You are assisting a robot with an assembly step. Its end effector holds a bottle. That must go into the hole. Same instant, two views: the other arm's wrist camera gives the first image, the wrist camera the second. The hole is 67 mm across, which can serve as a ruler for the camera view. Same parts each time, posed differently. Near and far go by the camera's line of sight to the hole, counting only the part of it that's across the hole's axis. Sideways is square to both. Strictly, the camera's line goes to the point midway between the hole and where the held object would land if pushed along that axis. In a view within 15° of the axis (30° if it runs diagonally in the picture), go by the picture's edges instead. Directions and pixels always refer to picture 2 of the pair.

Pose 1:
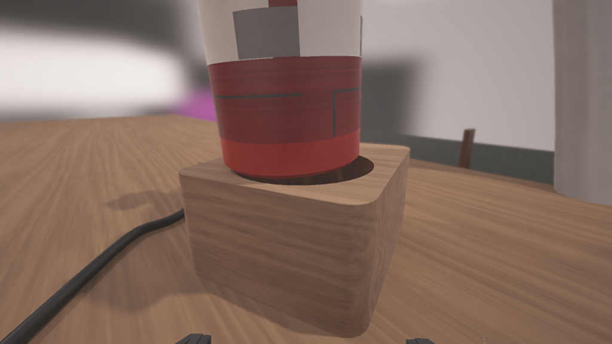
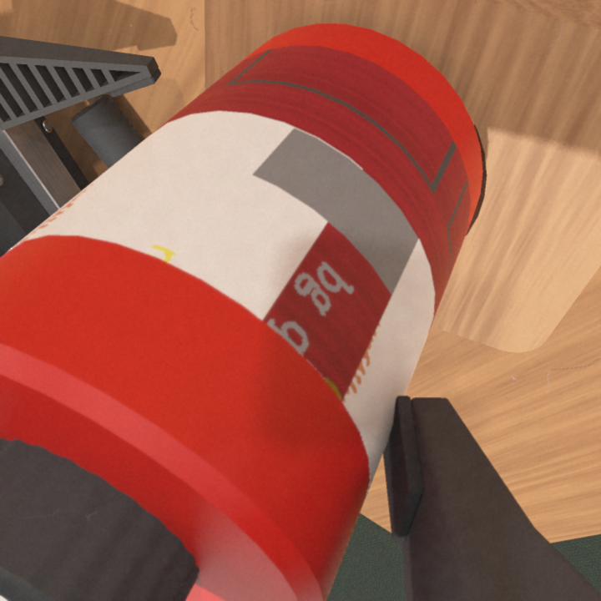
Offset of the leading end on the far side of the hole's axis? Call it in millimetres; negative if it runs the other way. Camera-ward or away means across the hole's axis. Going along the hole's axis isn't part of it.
-5.5
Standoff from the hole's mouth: 3.3 mm

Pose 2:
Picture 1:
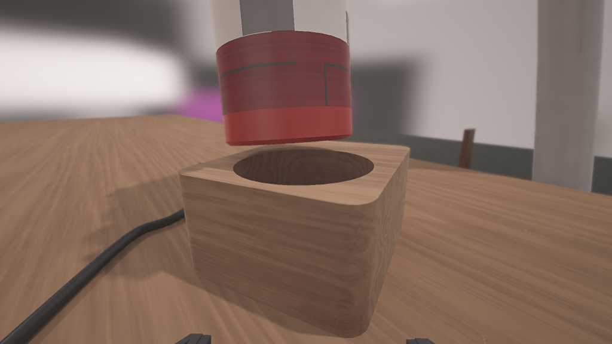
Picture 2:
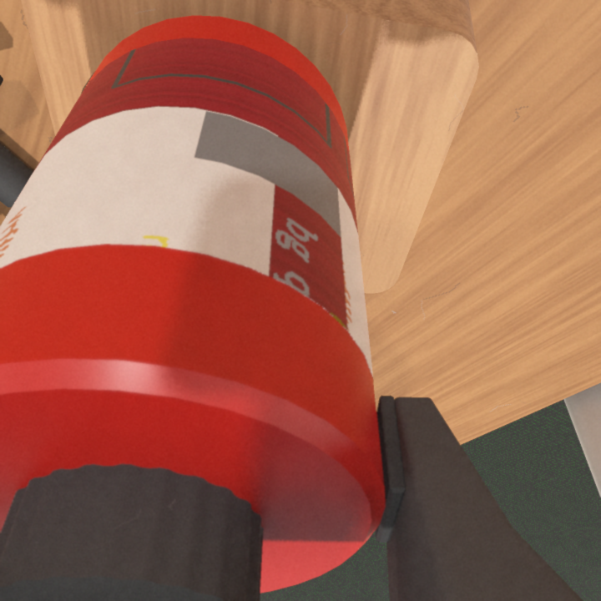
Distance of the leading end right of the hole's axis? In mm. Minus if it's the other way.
3.8
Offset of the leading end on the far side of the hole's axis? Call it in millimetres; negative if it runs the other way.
-13.5
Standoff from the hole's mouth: 8.6 mm
